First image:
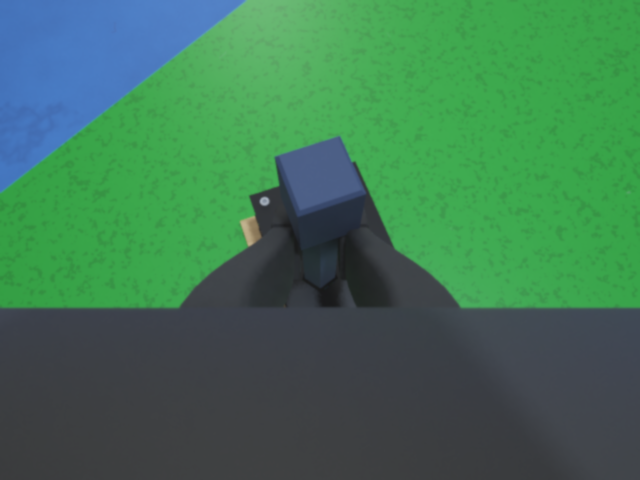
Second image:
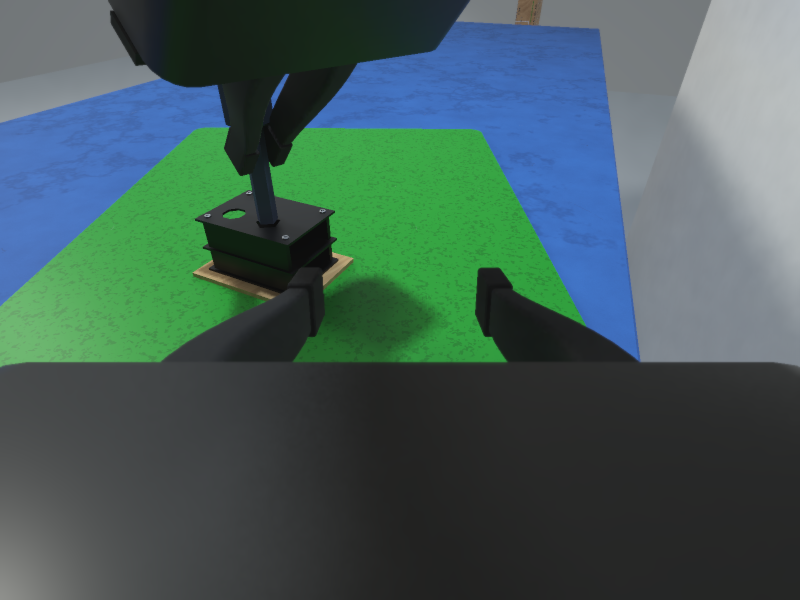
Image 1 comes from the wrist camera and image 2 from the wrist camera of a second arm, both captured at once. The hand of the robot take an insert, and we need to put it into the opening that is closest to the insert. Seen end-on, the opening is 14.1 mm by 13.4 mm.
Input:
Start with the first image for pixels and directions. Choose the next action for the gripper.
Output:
It's lined up and straight, so guide it straight in.
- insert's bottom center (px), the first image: (319,272)
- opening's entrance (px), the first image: (319,273)
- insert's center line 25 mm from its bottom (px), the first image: (319,251)
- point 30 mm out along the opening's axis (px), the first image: (319,247)
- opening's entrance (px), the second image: (268,222)
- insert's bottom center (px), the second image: (267,220)
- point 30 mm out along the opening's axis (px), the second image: (259,175)
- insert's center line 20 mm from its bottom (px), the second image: (262,189)
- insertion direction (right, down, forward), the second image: [-0.01, 0.80, 0.60]
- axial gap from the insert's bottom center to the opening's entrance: 2 mm
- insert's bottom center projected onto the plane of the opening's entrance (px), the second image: (268,222)
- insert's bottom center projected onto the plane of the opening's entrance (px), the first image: (319,274)
